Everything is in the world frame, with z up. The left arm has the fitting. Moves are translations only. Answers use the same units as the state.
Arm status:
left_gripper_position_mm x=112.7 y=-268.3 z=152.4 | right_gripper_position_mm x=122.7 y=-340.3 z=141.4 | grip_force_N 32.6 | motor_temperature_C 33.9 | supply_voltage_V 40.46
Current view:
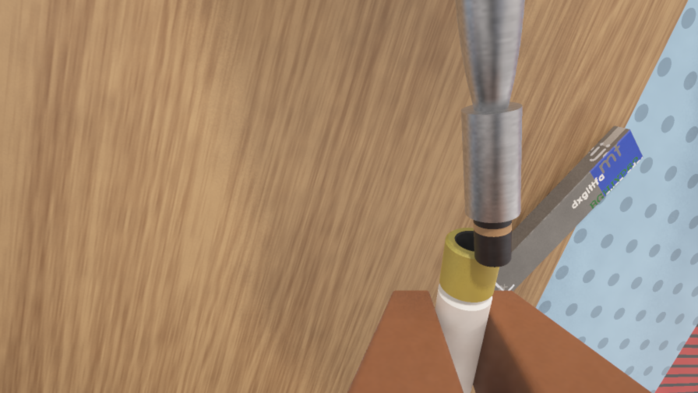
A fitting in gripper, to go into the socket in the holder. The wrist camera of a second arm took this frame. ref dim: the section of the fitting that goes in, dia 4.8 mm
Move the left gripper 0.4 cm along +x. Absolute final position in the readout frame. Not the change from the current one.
x=116.7 y=-268.3 z=152.4
